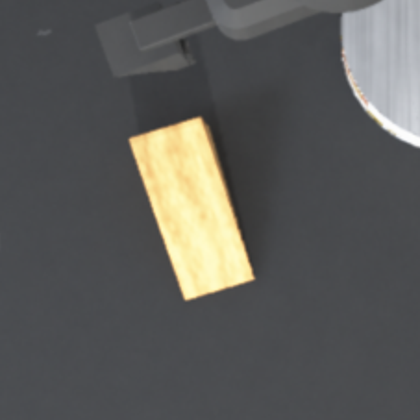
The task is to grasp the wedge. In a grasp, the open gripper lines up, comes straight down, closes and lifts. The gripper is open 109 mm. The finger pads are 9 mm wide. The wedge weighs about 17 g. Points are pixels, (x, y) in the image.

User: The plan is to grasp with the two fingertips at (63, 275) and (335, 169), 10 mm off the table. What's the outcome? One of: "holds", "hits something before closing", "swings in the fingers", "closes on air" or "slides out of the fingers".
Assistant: holds
